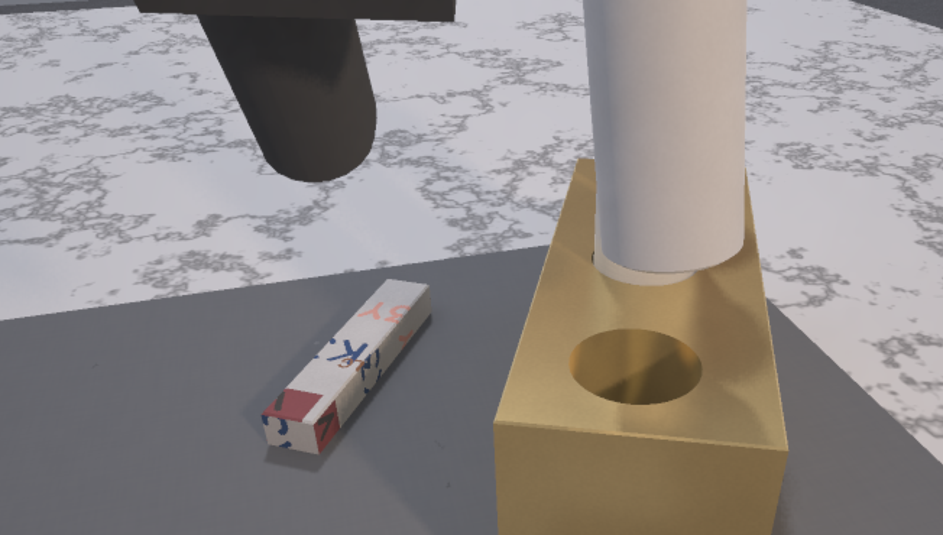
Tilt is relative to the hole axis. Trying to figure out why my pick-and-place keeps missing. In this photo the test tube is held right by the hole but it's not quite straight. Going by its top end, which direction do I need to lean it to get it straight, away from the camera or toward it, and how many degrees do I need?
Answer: Toward the camera, 4°
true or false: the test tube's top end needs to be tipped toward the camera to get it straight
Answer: true
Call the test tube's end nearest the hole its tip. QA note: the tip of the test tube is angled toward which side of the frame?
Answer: Right
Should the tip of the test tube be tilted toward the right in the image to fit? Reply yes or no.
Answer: no
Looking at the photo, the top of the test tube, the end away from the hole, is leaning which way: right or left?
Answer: left
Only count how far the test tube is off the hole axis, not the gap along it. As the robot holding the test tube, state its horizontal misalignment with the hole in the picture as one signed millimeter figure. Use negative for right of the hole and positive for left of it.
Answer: -5.1 mm
